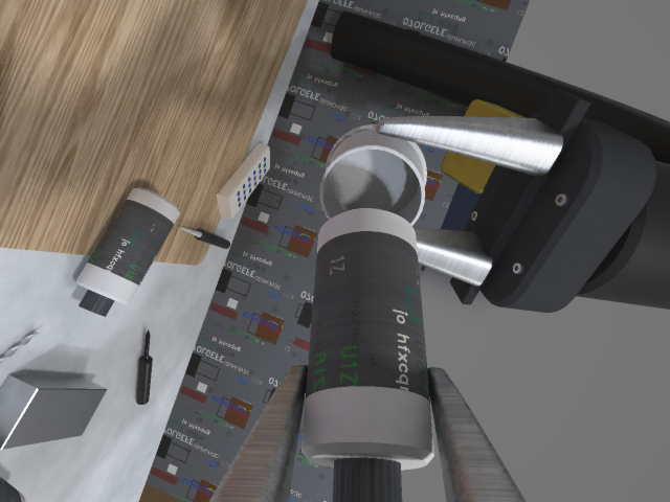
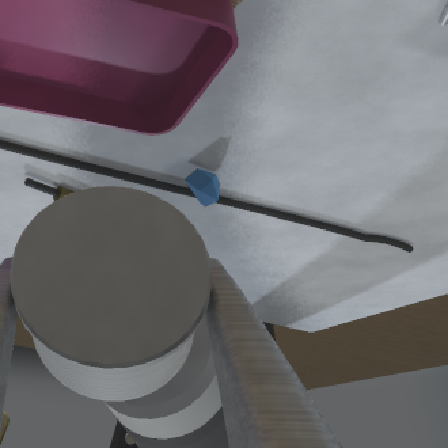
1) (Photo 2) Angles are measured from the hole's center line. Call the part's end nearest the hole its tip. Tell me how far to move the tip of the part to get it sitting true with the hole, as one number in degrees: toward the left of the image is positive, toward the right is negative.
-22°
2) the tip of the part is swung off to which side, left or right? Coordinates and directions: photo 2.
left
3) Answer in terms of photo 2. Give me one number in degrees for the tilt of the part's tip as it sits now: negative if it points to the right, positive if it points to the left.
+22°
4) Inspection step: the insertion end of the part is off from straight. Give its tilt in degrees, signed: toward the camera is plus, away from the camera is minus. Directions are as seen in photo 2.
-11°
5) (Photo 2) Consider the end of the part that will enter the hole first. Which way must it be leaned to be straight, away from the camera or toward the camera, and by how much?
Toward the camera, 11°
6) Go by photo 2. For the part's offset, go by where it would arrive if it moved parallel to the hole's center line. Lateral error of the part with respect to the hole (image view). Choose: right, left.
Right
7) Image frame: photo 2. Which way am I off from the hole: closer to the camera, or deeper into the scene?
Closer to the camera.
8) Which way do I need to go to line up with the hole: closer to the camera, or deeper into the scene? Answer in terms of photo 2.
Deeper into the scene.
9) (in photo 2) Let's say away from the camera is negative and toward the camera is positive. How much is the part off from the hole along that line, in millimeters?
+1.9 mm
